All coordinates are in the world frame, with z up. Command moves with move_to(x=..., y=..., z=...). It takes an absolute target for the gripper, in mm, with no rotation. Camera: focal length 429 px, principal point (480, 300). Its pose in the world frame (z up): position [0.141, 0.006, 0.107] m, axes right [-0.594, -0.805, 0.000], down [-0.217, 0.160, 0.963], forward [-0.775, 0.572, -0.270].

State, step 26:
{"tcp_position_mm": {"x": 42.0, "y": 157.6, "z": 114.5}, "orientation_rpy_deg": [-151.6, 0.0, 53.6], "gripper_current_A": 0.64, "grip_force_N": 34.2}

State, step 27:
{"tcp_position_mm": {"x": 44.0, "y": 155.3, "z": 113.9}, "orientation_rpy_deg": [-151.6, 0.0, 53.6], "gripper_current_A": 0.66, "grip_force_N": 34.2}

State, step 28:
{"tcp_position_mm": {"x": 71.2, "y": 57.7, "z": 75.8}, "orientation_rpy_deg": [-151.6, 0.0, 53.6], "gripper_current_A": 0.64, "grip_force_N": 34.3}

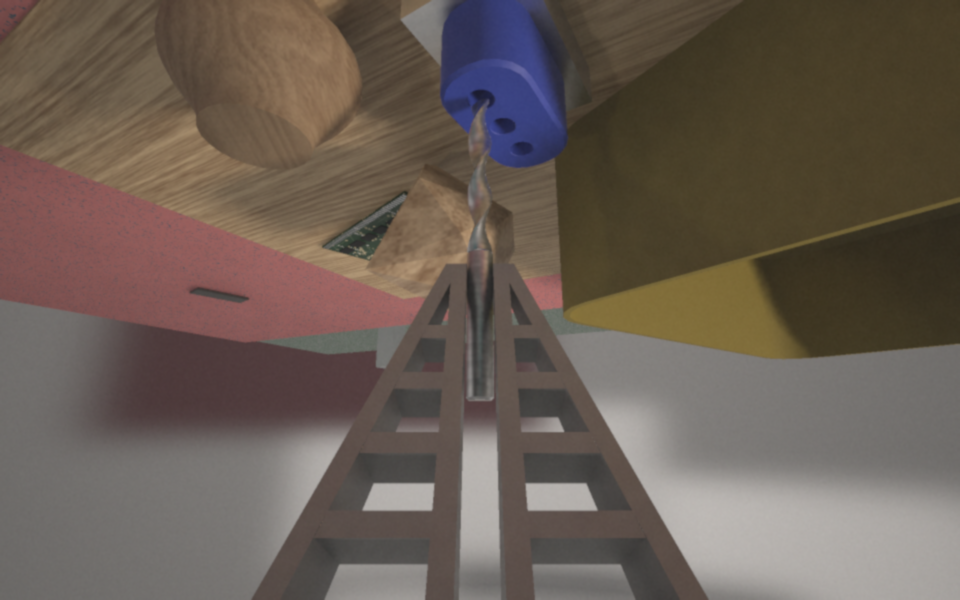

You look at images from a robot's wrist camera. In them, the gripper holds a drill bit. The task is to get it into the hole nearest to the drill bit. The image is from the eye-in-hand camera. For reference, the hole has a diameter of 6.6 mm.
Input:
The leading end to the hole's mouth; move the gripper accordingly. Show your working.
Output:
Now at {"x": 71.2, "y": 57.7, "z": 75.8}
Move by {"x": -0.2, "y": -0.1, "z": -1.4}
x: 71.2 - 0.2 = 71.0
y: 57.7 - 0.1 = 57.6
z: 75.8 - 1.4 = 74.4
Answer: move_to(x=71.0, y=57.6, z=74.4)
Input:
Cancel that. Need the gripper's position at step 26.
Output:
{"x": 42.0, "y": 157.6, "z": 114.5}
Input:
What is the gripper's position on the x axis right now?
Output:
71.2
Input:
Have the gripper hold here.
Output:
move_to(x=71.2, y=57.7, z=75.8)
